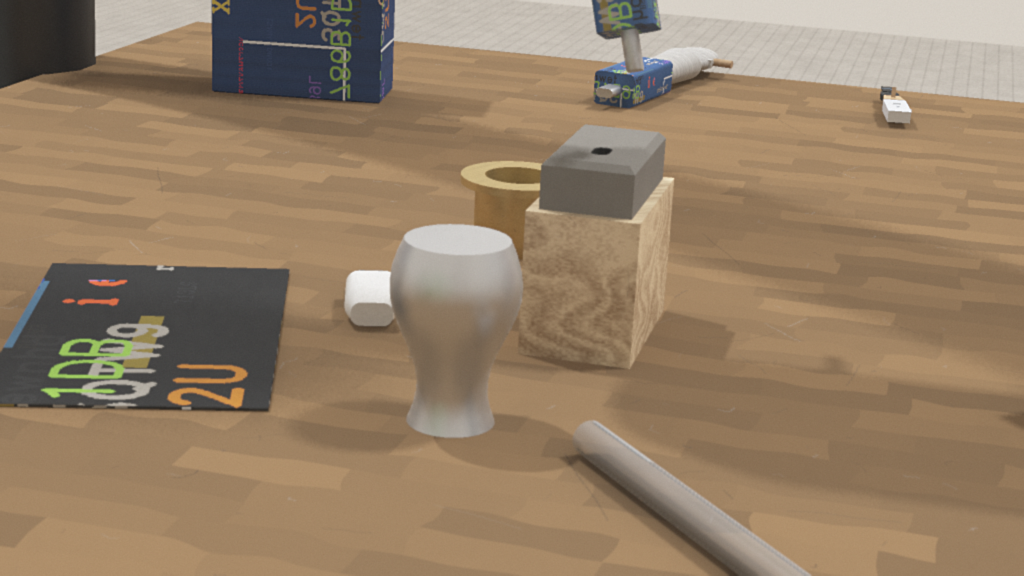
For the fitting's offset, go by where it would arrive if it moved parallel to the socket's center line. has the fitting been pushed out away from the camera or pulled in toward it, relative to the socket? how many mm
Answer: pulled in toward the camera, 2.2 mm
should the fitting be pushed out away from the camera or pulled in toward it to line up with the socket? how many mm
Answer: pushed out away from the camera, 2.2 mm
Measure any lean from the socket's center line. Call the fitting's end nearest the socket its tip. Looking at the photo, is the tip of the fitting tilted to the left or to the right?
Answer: To the right.
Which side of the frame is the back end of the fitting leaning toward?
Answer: Left
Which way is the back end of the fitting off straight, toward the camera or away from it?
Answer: Away from the camera, by 17°.
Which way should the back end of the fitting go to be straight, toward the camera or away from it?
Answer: Toward the camera, by 17°.
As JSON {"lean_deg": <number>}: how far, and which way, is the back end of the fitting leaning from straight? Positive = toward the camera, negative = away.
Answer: {"lean_deg": -17}
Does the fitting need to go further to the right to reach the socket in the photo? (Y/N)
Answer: N
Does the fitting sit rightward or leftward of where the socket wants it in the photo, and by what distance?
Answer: Rightward, 5.6 mm
